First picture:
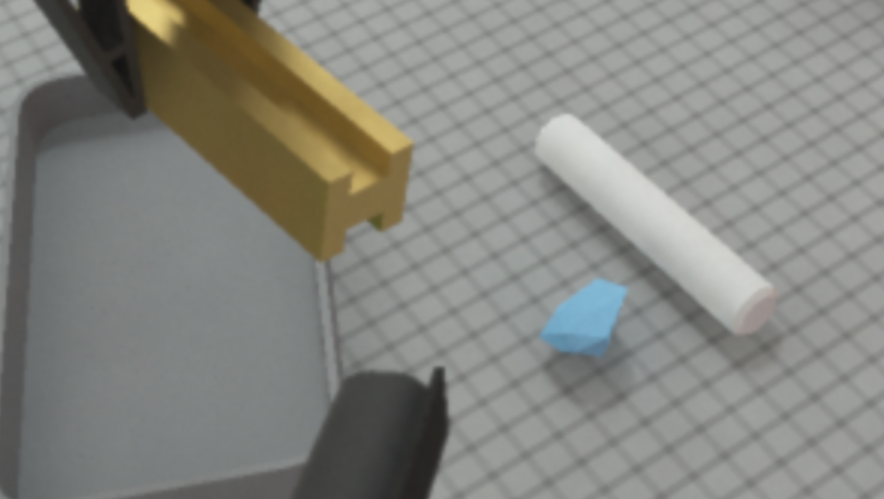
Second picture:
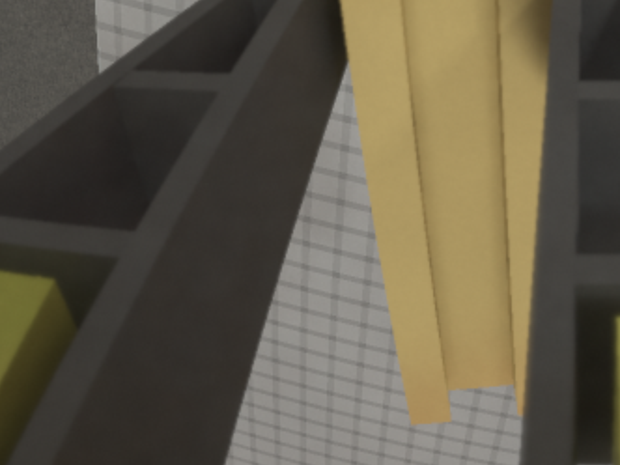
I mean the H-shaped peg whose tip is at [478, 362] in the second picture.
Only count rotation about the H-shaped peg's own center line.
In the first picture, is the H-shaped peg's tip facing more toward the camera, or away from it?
Toward

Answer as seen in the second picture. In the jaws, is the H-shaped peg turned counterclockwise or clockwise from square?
Counterclockwise

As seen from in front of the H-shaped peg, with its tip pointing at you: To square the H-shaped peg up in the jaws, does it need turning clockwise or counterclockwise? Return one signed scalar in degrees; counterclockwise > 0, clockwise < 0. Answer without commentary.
9

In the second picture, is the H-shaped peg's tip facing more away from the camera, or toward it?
Away

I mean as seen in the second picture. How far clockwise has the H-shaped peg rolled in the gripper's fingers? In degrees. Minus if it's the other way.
-9

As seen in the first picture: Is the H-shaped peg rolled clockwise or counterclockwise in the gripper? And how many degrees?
9° clockwise
